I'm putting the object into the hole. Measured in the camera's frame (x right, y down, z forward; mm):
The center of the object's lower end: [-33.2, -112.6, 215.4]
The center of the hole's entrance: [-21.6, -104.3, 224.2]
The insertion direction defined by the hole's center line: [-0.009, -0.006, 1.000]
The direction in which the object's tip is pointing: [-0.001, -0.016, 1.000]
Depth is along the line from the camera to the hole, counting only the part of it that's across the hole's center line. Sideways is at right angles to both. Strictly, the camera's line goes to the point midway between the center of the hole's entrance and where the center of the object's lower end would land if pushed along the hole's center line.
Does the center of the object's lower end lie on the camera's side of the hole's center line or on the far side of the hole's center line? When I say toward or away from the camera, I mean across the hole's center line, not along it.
far side

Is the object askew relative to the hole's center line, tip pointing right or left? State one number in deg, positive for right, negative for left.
+1

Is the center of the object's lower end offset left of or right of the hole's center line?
left
